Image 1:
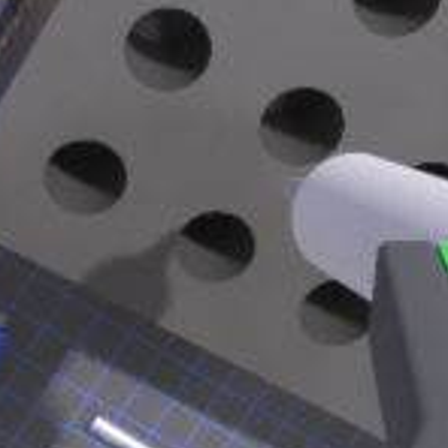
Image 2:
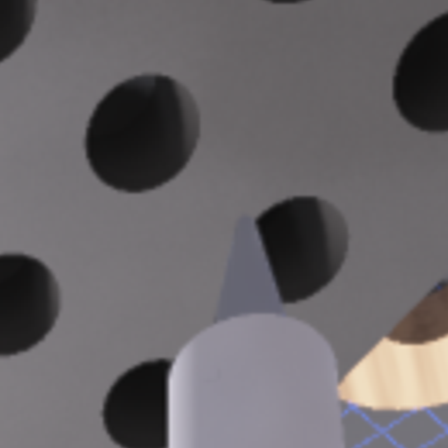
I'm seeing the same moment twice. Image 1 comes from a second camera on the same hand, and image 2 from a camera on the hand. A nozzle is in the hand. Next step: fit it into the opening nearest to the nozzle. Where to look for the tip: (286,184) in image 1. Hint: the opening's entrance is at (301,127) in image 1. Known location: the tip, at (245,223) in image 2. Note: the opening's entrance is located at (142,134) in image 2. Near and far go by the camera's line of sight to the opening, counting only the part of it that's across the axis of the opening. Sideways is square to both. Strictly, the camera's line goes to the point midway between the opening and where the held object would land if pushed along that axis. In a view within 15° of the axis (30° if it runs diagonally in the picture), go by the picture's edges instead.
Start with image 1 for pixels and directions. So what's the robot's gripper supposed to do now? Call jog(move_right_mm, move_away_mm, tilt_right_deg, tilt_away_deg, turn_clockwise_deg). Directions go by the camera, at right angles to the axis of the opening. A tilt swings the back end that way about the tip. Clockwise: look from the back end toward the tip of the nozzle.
jog(5.9, 4.7, -14, 12, 0)

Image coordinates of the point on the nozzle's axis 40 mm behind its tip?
(372,225)

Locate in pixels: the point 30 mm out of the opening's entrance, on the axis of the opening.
(326,192)

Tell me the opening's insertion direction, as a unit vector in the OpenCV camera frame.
[-0.01, -0.48, 0.88]

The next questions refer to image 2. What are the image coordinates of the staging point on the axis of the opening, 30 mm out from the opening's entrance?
(190,199)

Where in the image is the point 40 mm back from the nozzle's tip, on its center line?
(253,429)

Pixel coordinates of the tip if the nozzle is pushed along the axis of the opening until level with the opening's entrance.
(188,152)

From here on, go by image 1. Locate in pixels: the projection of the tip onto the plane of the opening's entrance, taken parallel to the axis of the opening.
(265,116)
